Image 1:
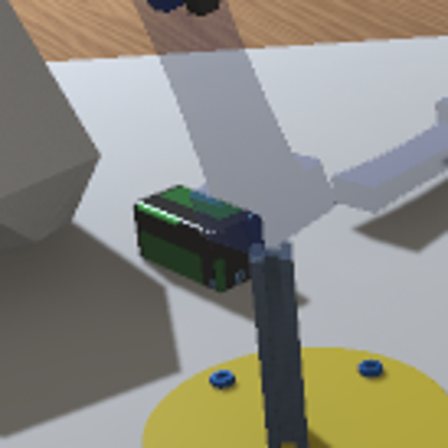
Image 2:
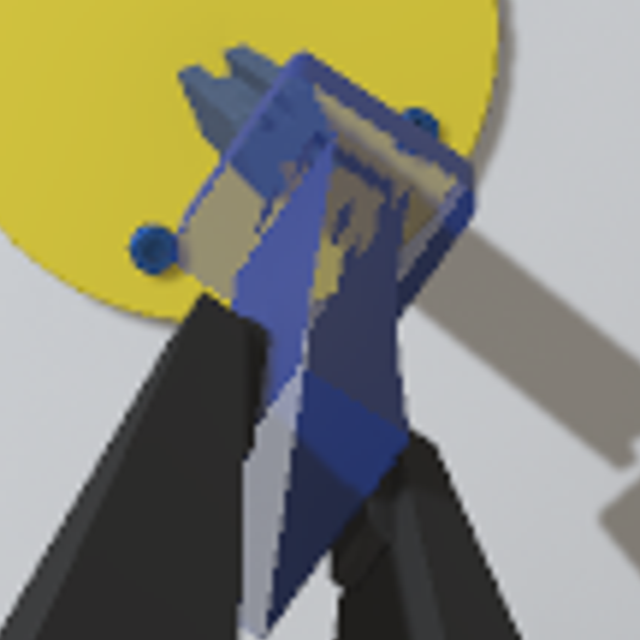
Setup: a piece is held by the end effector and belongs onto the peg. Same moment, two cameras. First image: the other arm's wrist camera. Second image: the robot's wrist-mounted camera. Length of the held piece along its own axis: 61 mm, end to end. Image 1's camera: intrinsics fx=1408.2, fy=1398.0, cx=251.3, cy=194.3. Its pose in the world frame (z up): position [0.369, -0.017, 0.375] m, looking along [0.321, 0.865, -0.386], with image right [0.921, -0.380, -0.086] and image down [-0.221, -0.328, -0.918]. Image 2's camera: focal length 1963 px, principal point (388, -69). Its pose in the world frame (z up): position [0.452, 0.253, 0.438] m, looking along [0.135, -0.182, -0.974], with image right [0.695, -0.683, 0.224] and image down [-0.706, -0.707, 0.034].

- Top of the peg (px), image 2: (288, 143)
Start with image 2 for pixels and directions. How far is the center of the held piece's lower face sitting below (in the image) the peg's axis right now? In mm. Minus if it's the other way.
+3.5
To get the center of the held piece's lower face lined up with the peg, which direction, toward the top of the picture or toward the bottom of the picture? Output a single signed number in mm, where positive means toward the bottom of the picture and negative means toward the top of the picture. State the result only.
-3.5
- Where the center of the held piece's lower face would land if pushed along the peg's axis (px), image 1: (274, 260)
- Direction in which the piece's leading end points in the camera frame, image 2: [0.01, -0.16, 0.99]
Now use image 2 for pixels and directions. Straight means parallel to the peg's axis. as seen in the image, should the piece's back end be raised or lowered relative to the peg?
it should be raised.
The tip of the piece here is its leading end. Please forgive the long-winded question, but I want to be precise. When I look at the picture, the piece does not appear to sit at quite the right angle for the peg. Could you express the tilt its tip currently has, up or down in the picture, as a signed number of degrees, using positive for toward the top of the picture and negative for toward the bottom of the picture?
+7°
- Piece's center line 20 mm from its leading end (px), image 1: (233, 130)
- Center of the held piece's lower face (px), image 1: (271, 222)
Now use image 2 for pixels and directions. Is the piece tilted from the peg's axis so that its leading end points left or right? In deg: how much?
Right, 14 degrees
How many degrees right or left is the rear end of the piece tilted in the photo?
14° left.
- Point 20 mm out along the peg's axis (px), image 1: (262, 155)
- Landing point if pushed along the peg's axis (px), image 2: (312, 180)
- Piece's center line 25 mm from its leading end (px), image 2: (314, 291)
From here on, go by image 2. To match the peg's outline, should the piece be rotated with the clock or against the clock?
with
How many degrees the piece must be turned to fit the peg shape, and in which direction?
35° clockwise
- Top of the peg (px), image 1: (270, 251)
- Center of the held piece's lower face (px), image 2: (328, 194)
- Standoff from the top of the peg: 8.0 mm
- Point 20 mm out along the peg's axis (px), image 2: (331, 177)
